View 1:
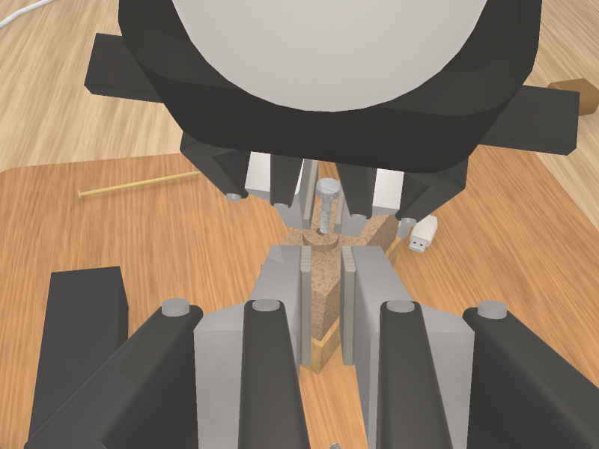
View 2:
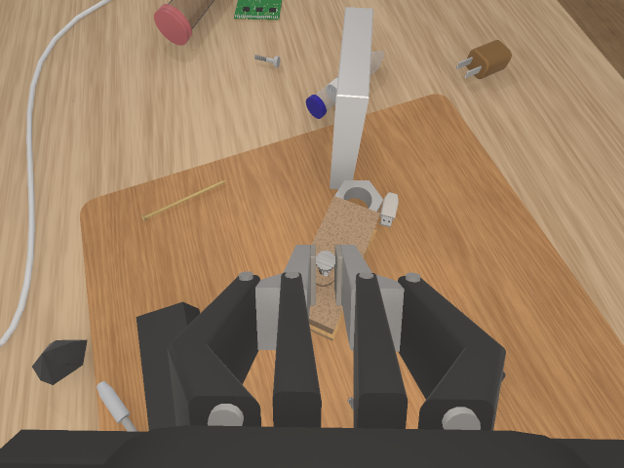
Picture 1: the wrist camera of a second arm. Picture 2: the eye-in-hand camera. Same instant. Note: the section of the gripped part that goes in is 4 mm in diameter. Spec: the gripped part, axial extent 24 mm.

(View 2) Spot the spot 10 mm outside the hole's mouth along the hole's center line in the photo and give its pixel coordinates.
(323, 265)

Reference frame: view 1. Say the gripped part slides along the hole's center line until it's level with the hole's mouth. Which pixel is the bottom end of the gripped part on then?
(324, 234)

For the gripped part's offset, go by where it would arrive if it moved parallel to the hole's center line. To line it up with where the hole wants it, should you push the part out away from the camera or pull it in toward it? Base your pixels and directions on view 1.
Push out

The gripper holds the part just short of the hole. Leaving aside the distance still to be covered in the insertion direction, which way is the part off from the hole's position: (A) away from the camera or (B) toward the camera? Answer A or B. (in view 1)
B

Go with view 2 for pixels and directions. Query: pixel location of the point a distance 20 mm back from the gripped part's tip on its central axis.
(325, 262)

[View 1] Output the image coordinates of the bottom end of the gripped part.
(324, 230)

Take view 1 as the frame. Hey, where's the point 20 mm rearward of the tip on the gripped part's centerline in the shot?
(327, 193)

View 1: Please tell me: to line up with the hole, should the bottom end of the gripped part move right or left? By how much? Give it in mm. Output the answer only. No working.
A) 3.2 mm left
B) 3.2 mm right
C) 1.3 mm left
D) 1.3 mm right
C

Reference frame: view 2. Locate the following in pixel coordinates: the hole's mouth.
(323, 271)

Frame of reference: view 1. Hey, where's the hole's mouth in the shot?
(321, 231)

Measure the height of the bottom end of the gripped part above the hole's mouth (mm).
2.2 mm

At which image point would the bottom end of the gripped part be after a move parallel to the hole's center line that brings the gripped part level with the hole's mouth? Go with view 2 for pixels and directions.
(325, 273)

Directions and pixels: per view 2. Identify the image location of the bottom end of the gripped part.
(325, 272)

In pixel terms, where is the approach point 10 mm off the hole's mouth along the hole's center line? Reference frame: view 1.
(323, 213)

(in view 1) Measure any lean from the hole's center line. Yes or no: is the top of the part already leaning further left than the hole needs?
yes

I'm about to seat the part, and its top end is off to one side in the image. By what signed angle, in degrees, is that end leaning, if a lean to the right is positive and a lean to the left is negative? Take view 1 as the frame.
-2°
